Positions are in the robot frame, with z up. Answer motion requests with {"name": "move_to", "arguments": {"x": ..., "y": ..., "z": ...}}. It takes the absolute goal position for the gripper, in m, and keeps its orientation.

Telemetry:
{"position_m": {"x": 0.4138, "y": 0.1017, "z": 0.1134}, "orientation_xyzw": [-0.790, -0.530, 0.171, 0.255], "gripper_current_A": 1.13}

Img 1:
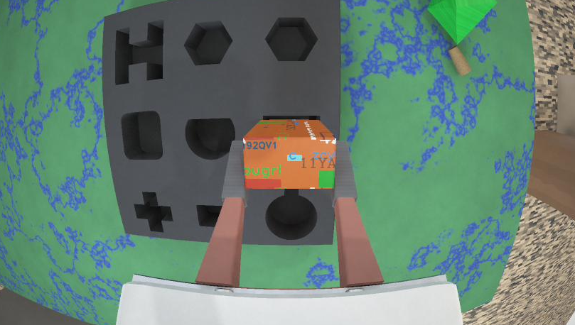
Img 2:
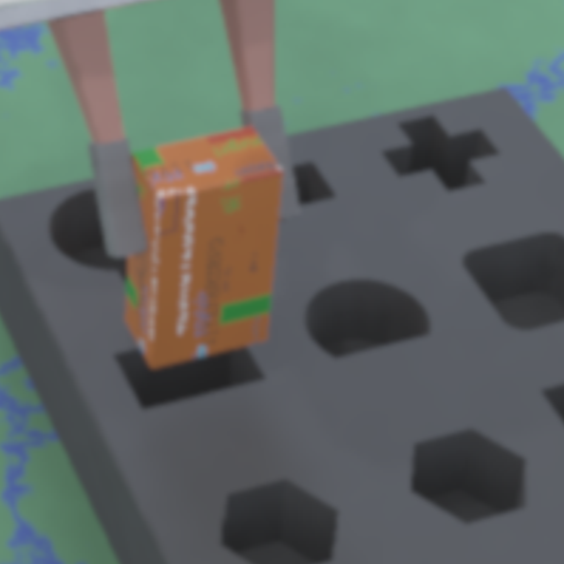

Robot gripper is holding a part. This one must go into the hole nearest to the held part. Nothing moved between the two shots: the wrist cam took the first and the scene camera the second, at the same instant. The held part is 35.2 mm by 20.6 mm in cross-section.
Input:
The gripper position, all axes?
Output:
{"x": 0.4138, "y": 0.1017, "z": 0.1134}

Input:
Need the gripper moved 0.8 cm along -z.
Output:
{"name": "move_to", "arguments": {"x": 0.4138, "y": 0.1017, "z": 0.1054}}
